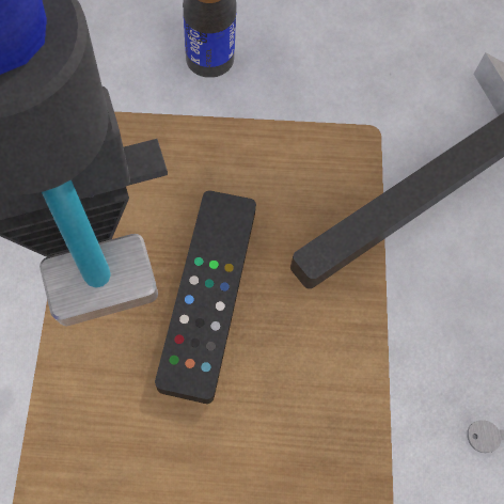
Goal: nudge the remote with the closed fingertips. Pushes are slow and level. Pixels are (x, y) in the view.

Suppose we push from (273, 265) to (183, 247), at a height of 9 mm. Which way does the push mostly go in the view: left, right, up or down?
left

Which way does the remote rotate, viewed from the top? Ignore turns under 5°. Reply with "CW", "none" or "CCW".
CCW
